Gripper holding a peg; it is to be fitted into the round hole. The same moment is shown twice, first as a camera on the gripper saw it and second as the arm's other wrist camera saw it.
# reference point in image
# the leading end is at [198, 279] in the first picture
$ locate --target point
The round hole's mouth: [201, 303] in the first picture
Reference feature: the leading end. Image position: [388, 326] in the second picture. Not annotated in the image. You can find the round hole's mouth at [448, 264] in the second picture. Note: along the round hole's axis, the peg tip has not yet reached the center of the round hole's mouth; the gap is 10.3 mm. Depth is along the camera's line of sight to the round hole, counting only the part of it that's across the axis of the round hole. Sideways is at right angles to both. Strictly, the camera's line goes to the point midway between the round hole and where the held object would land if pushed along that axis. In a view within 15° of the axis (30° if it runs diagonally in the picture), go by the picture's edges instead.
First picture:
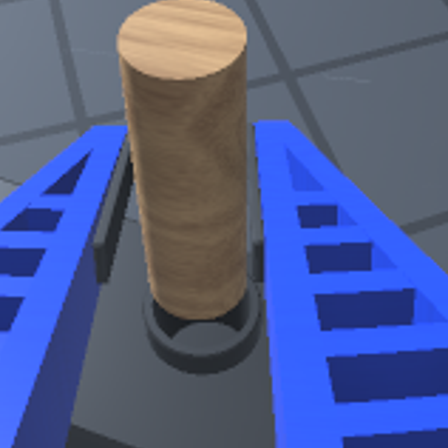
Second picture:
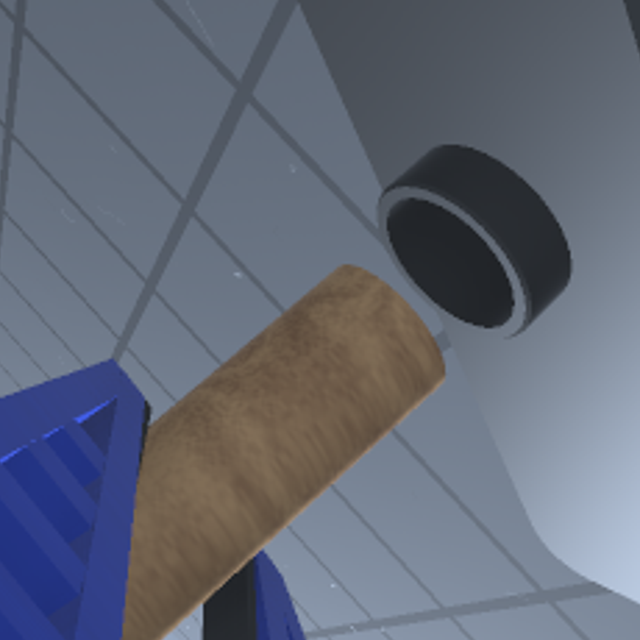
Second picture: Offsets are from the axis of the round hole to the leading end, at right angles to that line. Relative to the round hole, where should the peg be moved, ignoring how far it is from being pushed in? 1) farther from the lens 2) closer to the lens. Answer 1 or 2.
1
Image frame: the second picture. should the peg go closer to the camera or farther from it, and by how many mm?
farther from the camera, 1.3 mm
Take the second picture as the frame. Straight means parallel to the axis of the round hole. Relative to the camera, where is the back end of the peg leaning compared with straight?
Away from the camera
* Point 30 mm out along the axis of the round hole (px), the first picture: [191, 197]
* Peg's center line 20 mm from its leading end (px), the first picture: [192, 196]
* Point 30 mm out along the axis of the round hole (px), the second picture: [238, 459]
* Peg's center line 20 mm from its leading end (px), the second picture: [235, 459]
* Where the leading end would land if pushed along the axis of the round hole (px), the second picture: [456, 262]
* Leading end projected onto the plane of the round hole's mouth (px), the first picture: [201, 311]
